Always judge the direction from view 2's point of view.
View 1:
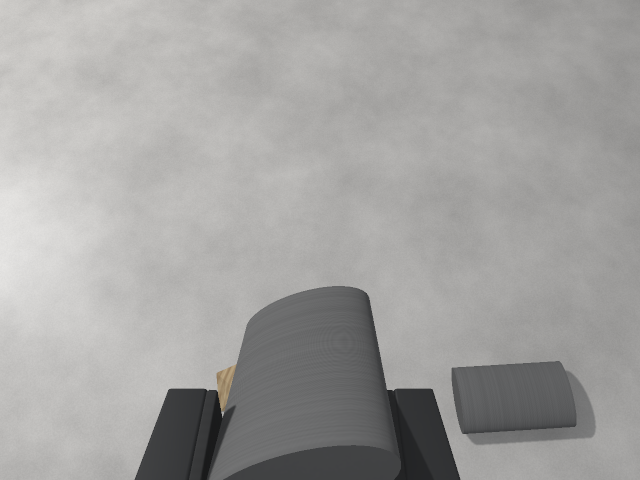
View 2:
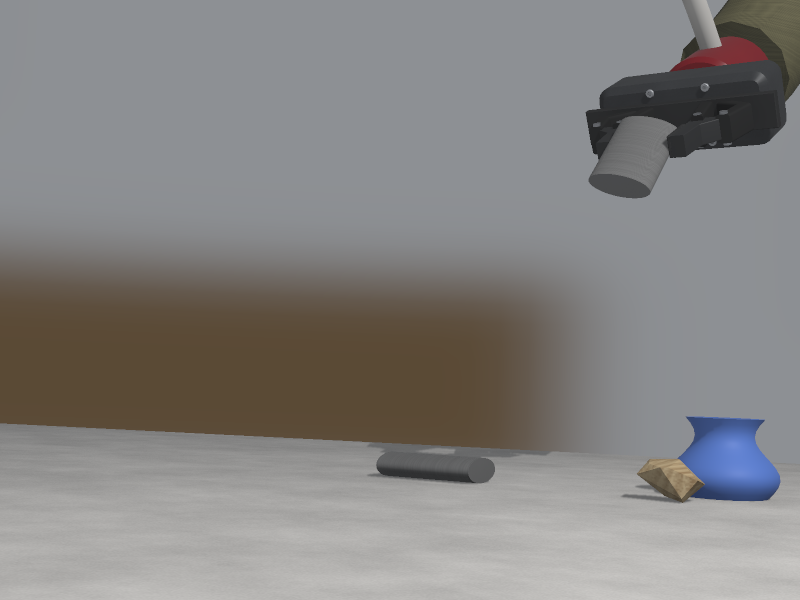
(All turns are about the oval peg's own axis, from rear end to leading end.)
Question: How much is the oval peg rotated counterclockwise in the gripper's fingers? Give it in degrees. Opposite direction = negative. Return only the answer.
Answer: -18
